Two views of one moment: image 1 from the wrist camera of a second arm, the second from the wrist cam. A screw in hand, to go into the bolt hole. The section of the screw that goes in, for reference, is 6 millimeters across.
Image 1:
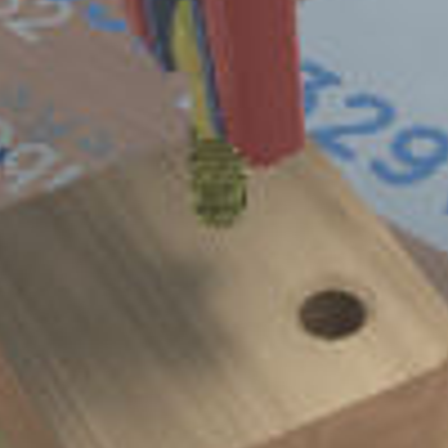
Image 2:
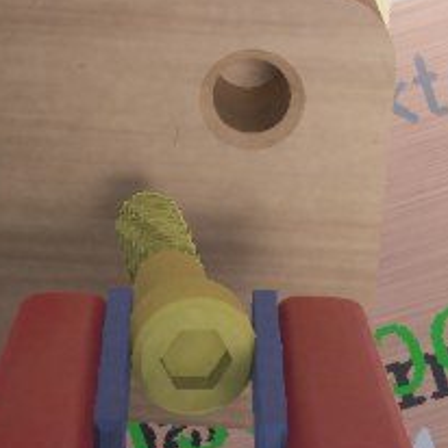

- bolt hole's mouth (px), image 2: (252, 99)
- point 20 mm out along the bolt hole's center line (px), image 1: (327, 170)
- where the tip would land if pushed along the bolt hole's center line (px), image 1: (223, 284)
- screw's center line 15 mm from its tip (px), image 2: (171, 286)
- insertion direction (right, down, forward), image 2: [0.01, -0.23, 0.97]
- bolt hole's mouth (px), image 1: (332, 306)
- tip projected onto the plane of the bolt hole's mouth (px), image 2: (152, 180)
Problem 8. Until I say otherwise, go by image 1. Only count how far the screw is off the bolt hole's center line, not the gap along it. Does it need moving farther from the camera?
No.
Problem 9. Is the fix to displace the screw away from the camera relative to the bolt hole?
No
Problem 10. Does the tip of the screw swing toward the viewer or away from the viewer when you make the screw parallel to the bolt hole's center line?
toward
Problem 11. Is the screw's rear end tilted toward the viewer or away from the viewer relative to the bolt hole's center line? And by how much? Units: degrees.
7 deg toward
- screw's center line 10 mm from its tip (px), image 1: (219, 146)
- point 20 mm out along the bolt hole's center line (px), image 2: (258, 167)
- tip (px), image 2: (148, 222)
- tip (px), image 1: (217, 208)
